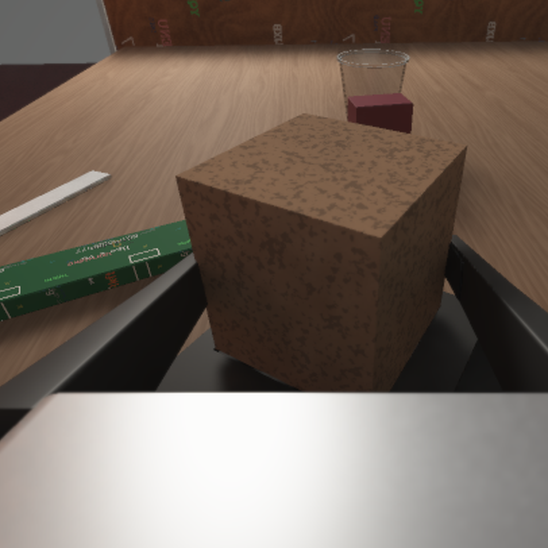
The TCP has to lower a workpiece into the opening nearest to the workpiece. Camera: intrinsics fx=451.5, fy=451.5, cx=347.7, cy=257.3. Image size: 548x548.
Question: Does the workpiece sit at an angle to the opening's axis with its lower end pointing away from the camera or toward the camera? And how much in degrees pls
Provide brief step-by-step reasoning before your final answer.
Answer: If it were straight, the workpiece would be seen about 46° from end-on
It's seen about 46° from end-on
Its top leans 46 - 46 = 0°
So: 0 degrees

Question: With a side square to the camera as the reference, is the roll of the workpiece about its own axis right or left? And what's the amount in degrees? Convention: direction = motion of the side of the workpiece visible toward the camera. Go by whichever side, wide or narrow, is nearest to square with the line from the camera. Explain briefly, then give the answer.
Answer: Across its lower end, its midline runs from [268, 299] to [410, 357]
Square to the camera, that would run from [252, 327] to [415, 324]
So it's rolled about 31° left
So: 31 degrees left

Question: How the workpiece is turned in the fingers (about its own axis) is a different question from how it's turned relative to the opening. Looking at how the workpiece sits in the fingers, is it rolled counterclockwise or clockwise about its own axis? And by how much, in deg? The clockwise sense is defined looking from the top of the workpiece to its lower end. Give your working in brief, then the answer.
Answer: Across its lower end, its midline runs from [268, 299] to [410, 357]
Square in the fingers, that would run from [252, 325] to [416, 326]
So it's rolled about 29° clockwise
So: 29 degrees clockwise
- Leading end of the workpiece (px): [334, 326]
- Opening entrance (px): [333, 326]
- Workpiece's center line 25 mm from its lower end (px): [333, 270]
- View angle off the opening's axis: 46 degrees
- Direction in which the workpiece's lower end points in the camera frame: [-0.01, 0.81, 0.58]
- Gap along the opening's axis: 2.5 mm
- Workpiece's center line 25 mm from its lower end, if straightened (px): [333, 270]
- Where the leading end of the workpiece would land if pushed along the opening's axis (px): [334, 331]
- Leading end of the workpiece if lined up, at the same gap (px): [333, 321]
